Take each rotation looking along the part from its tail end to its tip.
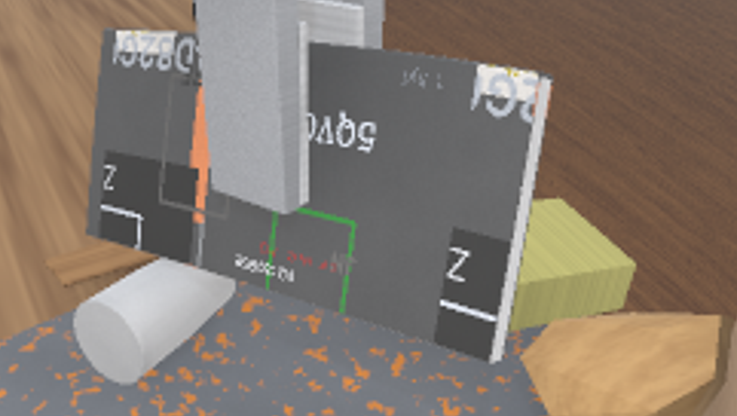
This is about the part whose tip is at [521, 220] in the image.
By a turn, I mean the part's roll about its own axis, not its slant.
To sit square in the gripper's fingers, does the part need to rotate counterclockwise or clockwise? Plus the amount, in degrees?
Clockwise, 18°
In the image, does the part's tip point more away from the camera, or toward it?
Toward
